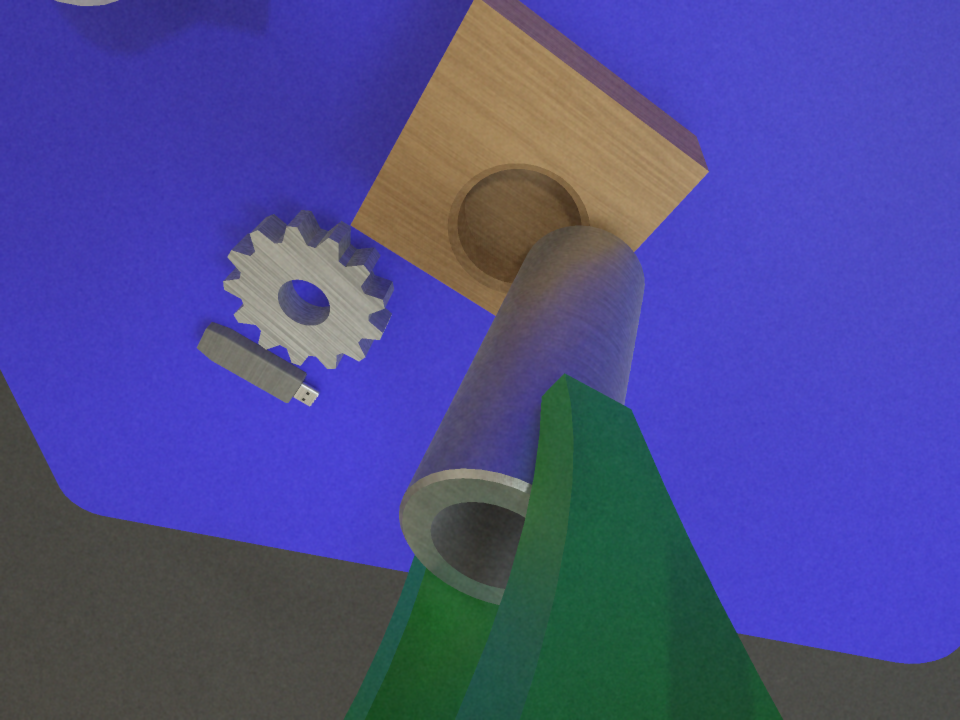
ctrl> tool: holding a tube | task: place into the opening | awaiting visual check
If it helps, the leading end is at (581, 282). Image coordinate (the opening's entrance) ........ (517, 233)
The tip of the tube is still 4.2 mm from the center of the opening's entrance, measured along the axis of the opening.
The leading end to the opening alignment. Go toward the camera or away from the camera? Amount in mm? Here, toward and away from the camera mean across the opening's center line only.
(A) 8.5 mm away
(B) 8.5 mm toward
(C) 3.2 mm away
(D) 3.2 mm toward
B
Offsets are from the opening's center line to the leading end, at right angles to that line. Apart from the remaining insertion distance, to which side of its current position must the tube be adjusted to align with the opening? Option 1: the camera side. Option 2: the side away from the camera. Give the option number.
1
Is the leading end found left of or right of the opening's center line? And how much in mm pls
16.4 mm right
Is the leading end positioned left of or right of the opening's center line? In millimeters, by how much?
16.4 mm right
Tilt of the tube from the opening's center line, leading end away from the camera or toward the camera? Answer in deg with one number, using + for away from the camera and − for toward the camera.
0
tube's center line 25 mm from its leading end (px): (561, 341)
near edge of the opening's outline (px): (524, 172)
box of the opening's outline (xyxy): [456, 172, 581, 288]
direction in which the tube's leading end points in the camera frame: [0.29, -0.57, 0.77]
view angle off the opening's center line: 27°
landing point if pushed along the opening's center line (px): (582, 274)
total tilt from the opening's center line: 8°
